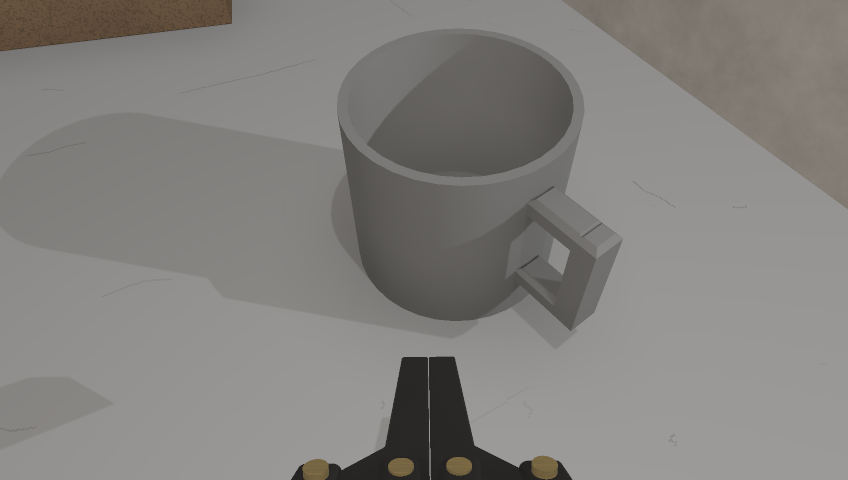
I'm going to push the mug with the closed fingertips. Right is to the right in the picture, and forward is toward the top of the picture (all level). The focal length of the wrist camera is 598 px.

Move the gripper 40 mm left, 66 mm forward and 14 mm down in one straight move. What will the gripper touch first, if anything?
Nothing

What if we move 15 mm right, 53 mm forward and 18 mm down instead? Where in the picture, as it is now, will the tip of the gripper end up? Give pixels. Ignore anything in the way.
(472, 254)
